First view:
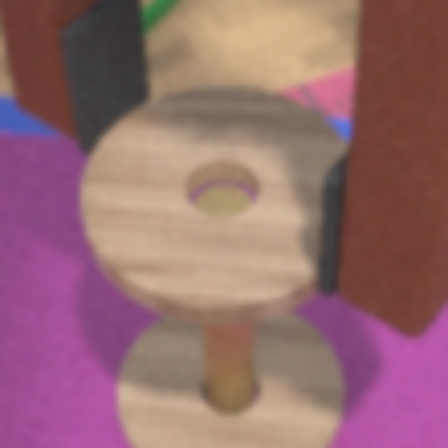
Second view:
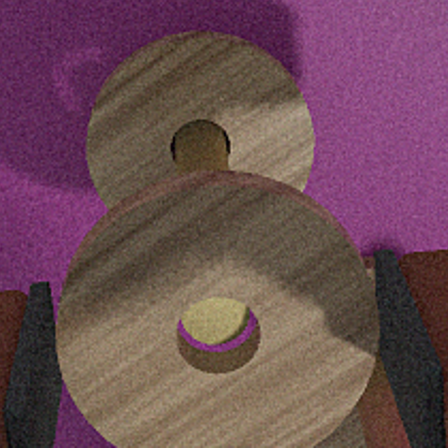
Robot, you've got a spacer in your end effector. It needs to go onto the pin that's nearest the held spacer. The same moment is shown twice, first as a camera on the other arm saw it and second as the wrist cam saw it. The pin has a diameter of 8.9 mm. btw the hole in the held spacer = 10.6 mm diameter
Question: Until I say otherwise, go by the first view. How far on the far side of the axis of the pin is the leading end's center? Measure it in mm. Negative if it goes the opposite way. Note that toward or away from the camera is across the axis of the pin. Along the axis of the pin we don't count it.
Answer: 0
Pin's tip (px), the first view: (223, 208)
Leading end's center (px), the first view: (223, 208)
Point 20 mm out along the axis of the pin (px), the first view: (219, 115)
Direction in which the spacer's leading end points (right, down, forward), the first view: [0.02, 0.64, 0.76]
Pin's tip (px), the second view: (215, 313)
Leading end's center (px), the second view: (216, 315)
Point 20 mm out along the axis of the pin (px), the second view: (224, 415)
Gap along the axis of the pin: 0 mm
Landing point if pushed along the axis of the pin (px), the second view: (216, 314)
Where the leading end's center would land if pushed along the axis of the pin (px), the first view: (223, 209)
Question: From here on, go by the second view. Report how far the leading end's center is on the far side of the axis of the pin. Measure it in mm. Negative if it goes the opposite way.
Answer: 0
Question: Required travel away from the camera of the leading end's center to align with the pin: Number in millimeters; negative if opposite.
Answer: 0
